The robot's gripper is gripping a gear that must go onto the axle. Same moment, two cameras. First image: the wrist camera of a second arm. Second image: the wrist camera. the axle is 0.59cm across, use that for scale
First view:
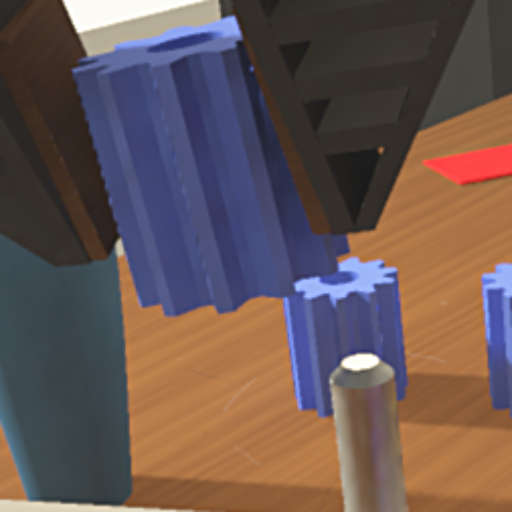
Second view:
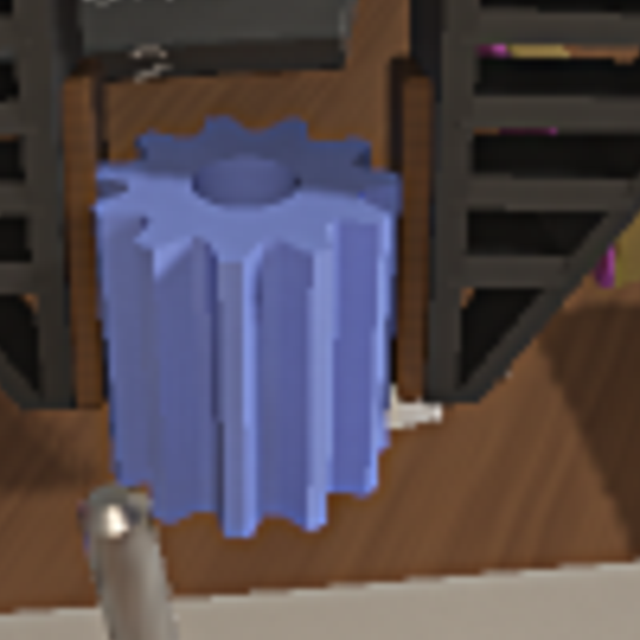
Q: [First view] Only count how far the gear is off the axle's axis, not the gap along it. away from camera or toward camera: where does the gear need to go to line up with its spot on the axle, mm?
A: toward camera, 8.2 mm
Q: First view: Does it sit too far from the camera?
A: Yes.
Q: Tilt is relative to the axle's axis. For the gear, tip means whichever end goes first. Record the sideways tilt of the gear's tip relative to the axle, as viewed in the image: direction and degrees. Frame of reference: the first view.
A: Right, 6.4°
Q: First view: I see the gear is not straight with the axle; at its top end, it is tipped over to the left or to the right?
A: It is tipped to the left.
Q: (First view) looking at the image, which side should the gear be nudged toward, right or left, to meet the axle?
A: right
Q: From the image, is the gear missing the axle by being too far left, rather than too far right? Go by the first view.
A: Yes
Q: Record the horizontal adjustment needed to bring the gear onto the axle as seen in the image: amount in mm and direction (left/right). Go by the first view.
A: 9.6 mm right
